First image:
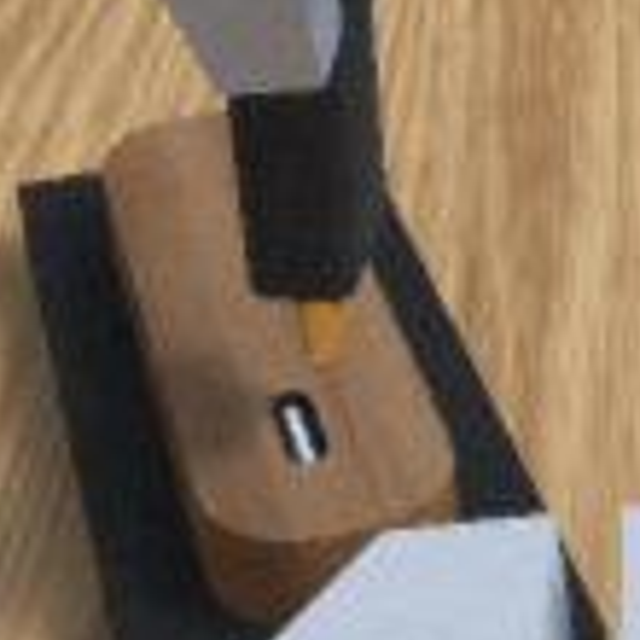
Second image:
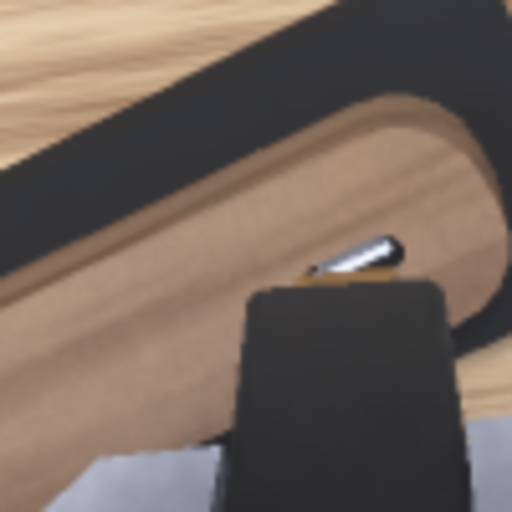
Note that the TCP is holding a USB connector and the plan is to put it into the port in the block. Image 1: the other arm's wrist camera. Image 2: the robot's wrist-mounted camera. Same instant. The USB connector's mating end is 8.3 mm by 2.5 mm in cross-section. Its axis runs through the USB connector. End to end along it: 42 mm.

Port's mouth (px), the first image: (299, 426)
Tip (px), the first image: (329, 326)
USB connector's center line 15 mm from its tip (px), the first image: (311, 148)
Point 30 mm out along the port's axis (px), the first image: (263, 66)
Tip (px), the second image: (346, 284)
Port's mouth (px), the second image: (353, 268)
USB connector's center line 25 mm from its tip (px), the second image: (349, 463)
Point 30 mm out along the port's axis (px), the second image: (344, 468)
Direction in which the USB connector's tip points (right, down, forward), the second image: [-0.03, -0.36, 0.93]
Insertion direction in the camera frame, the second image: [0.00, -0.36, 0.93]
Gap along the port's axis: 9.0 mm
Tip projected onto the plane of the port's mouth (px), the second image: (349, 236)
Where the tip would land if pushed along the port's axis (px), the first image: (337, 426)
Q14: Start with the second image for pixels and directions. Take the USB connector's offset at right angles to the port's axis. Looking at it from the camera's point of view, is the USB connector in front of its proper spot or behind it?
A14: front
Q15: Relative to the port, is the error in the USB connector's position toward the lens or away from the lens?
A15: Toward the lens
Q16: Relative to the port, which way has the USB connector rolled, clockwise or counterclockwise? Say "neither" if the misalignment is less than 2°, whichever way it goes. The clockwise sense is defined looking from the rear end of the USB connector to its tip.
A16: Clockwise
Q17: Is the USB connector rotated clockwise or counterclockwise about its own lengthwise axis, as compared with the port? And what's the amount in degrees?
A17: Clockwise, 24°
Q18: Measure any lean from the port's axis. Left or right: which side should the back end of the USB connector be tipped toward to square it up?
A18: Left
